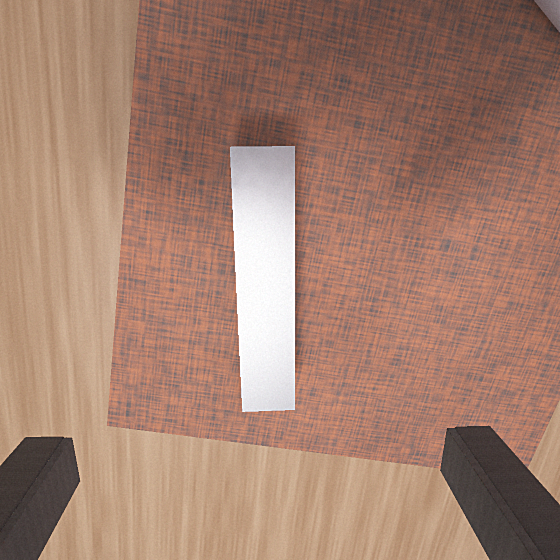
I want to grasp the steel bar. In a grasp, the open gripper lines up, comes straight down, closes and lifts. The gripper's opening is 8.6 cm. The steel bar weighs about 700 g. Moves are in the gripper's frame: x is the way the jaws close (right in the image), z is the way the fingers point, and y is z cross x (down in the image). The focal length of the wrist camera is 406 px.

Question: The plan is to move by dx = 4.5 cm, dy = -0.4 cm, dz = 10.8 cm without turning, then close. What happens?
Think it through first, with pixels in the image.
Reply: Open fingertips: (265, 286) and (439, 284)
Their height above the table: 1.1 cm
Way in: a finger hits the steel bar at (262, 310).
Answer: A finger hits the steel bar on the way in.

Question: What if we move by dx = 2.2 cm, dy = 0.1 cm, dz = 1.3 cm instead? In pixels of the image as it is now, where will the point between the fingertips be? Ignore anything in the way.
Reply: (344, 418)
